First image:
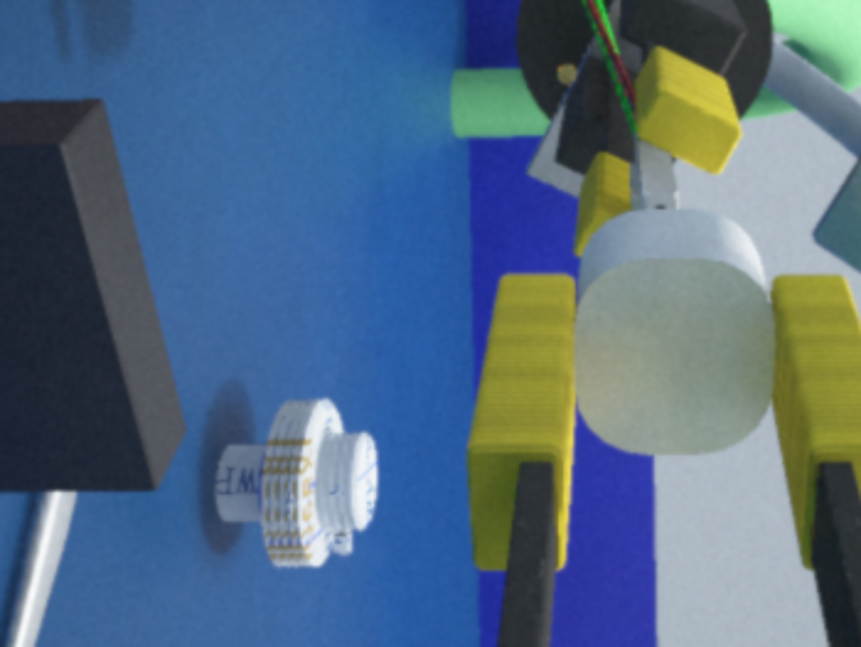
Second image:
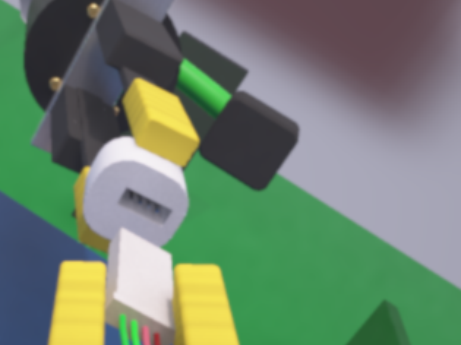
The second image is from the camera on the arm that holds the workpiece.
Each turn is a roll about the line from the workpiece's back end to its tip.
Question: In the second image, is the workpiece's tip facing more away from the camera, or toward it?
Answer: Away
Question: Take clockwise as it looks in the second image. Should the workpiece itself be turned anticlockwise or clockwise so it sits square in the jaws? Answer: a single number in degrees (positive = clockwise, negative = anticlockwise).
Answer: -29.7
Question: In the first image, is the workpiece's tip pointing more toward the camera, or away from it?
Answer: Toward
